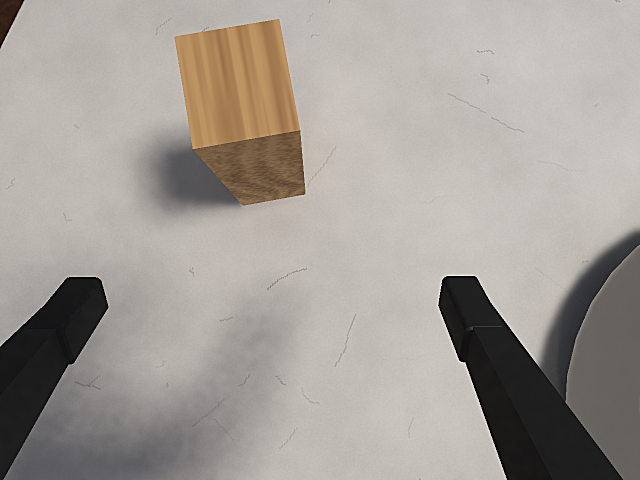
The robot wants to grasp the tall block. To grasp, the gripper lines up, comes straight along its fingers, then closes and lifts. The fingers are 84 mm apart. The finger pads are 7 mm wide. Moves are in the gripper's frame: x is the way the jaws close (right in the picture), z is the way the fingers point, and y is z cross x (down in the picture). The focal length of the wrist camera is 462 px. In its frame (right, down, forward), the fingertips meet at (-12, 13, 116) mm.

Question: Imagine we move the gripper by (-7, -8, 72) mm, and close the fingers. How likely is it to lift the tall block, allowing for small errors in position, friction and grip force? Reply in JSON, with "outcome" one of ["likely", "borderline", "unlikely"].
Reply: {"outcome": "unlikely"}

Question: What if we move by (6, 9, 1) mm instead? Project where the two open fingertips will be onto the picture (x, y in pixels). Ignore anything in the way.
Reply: (136, 319) and (455, 317)

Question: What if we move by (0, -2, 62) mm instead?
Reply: (170, 187) and (400, 187)

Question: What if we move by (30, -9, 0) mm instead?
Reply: (222, 262) and (567, 261)
